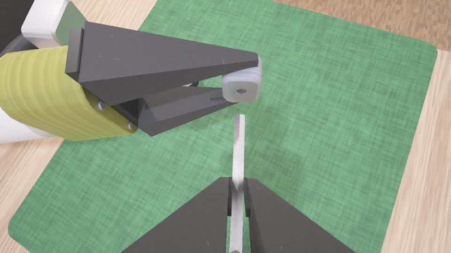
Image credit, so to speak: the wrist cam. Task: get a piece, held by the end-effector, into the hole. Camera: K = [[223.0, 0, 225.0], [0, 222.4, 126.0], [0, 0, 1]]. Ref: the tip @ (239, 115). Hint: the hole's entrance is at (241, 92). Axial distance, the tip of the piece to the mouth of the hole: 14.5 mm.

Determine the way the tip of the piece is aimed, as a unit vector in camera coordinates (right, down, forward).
[0.05, -0.94, 0.33]
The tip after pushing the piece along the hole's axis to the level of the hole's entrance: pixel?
(240, 93)
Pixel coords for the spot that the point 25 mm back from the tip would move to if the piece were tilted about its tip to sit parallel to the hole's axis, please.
(238, 156)
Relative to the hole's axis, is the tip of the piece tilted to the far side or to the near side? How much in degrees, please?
Far side, 1.4°
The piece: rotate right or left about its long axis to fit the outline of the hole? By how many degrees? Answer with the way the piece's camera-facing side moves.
Hard to tell from this view: probably between 25.0° left and 16.0° right. I'd look again from closer, or from another side.
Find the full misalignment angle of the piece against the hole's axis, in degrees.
1.5°
